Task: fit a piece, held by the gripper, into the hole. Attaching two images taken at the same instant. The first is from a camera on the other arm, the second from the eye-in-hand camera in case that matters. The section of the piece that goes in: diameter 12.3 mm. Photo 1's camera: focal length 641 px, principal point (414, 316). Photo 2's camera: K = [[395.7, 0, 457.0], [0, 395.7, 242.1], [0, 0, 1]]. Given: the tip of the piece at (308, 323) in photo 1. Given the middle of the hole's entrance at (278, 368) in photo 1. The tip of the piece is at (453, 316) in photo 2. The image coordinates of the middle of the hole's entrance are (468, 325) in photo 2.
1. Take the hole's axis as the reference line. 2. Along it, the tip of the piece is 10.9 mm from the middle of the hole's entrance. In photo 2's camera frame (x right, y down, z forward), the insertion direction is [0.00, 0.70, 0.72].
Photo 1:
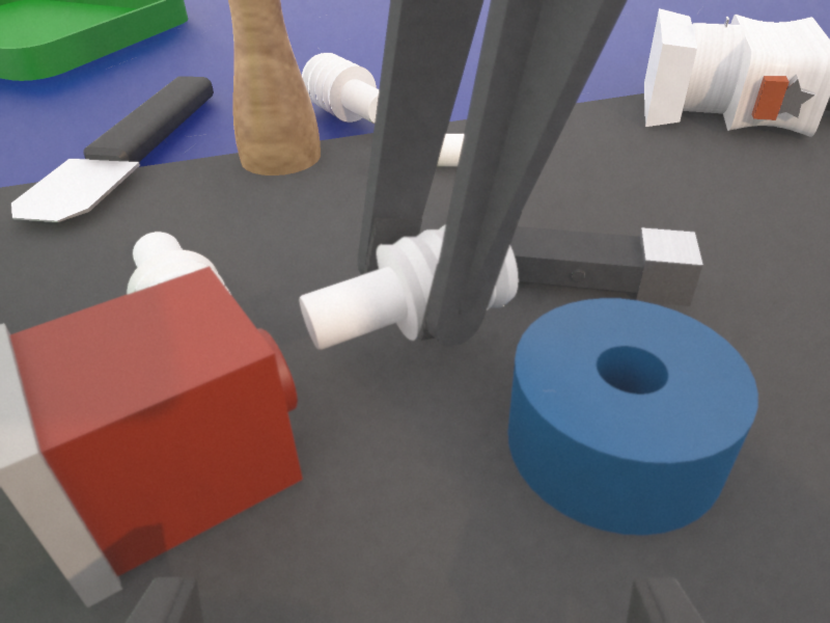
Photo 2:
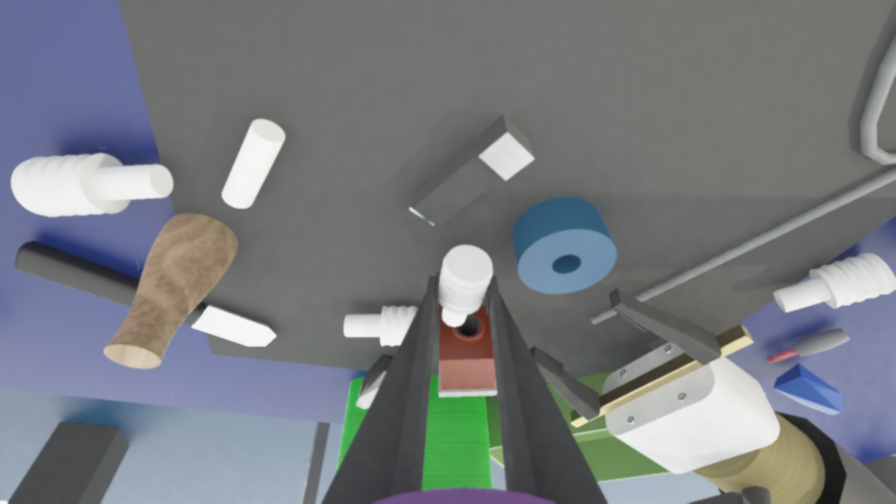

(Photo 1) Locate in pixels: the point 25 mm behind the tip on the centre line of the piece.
(414, 286)

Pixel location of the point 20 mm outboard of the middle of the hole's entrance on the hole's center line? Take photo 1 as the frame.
(364, 330)

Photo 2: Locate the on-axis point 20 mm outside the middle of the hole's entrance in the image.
(469, 304)

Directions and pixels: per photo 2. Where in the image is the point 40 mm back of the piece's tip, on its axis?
(466, 271)

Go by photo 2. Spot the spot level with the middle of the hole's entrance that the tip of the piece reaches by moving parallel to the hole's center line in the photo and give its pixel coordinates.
(453, 327)

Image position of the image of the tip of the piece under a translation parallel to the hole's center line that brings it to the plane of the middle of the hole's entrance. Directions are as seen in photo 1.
(261, 343)

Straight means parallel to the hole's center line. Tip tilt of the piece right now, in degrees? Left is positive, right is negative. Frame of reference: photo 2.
+9°

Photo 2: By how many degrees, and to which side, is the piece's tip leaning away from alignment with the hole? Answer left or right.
9 degrees, left

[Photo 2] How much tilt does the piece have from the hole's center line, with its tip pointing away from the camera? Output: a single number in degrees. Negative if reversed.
3

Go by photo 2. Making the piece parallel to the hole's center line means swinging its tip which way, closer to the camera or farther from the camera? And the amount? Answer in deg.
Closer, 3°

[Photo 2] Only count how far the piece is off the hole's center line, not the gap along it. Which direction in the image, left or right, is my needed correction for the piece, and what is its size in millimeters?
Right, 7.9 mm

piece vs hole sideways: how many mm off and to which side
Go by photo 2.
7.9 mm, left

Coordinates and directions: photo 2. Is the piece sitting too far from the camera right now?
No

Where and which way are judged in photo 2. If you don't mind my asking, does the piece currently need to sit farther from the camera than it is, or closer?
farther

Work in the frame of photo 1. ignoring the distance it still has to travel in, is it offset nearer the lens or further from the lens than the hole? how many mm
further from the lens, 5.3 mm

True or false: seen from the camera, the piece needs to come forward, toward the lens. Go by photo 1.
True
